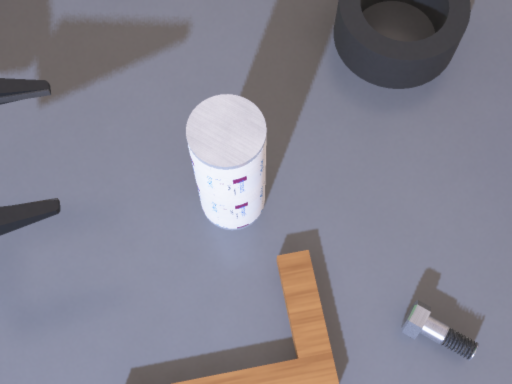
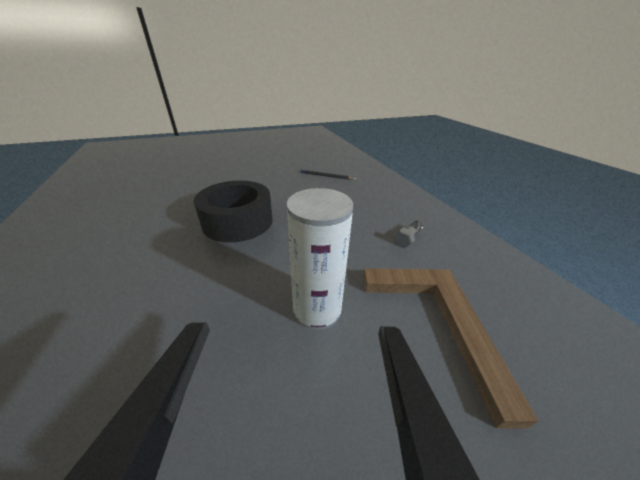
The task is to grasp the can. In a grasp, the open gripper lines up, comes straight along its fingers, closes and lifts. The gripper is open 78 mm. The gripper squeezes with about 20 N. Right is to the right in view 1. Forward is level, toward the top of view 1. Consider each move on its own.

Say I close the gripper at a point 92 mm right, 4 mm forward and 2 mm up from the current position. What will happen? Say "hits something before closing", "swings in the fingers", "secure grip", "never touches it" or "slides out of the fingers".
slides out of the fingers

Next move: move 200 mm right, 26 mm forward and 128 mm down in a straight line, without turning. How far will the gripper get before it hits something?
About 175 mm

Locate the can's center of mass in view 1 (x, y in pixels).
[230, 169]

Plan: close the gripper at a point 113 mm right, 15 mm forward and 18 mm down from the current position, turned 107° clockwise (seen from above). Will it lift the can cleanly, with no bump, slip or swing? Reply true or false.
true

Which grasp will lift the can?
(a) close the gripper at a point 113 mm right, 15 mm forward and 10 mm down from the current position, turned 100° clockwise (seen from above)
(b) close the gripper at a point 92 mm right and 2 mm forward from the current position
(a)

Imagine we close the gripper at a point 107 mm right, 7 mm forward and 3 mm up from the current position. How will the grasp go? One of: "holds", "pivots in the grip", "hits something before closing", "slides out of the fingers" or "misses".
holds

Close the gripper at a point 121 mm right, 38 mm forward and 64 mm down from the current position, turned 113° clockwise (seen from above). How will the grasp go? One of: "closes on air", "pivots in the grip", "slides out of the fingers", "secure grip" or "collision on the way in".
closes on air

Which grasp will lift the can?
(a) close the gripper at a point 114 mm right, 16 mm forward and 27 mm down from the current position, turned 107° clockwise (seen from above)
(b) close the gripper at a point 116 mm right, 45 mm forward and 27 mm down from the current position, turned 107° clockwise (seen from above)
(a)
